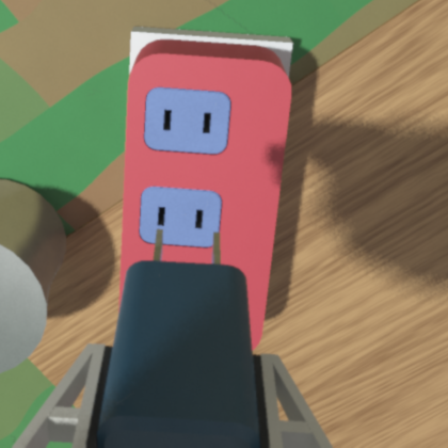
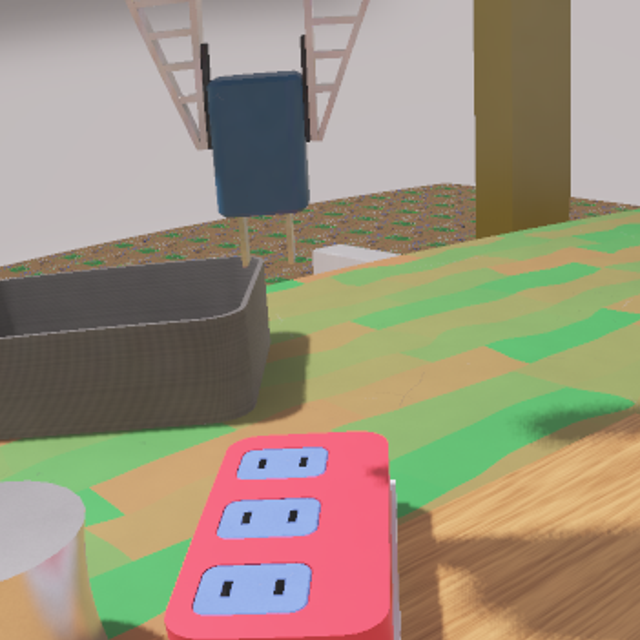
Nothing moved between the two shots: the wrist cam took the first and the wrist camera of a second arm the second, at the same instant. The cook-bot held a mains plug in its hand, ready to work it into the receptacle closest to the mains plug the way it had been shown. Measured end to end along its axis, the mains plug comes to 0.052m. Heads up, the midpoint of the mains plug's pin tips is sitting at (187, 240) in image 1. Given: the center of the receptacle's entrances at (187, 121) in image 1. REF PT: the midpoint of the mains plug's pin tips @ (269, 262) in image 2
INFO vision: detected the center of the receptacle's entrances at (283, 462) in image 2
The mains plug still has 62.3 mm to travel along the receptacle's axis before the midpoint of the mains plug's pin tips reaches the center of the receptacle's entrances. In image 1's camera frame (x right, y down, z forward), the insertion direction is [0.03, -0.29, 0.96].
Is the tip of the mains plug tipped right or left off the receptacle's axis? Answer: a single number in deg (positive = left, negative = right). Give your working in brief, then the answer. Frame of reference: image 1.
Tip at (187, 240)
30 mm back along its center line: (182, 347)
If it were straight, that would be at (183, 333)
The difference has a component of 0.1 px left
At about 5.52 px/mm, that's 0.1 / 5.52 = 0.0 mm
Its tail end leans asin(0.0 / 30) = 0° that way
Answer: 0
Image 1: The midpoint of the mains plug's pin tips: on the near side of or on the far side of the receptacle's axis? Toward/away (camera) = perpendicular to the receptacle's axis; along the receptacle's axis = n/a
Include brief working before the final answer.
Image 1: tip at (187, 240), receptacle at (187, 121)
Image 2: tip at (269, 262), receptacle at (283, 462)
Let g be the gap along the axis, d the offset away from image 1's camera, and s the offset to the right in image 1
s ≈ 2.0 mm
In image 1 it looks 26.8 mm out along the axis: 0.37 g + 0.93 d - 0.01 s = 26.8
In image 2 it looks 55.1 mm out along the axis: 0.91 g - 0.41 d - 0.06 s = 55.1
Solving: g = 62.5 mm, d = 4.0 mm
Answer: Far side
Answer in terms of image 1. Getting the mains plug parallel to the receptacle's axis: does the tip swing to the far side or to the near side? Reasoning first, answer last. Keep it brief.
If it were straight, the mains plug would be seen about 32° from end-on
It's seen about 38° from end-on
Its tail end leans 38 - 32 = 6° to the far side, so its tip points to the near side
Answer: Far side
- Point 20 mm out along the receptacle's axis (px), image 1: (185, 147)
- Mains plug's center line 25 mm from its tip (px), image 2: (262, 174)
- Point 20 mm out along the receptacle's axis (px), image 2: (276, 401)
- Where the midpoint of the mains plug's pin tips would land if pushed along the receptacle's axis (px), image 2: (288, 467)
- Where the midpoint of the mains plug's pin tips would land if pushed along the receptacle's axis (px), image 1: (192, 133)
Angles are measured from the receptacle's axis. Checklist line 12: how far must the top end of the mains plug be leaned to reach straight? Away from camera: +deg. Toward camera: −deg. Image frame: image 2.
6°
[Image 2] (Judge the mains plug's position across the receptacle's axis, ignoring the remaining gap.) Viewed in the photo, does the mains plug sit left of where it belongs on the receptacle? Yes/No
No
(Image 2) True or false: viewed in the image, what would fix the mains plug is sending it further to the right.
False
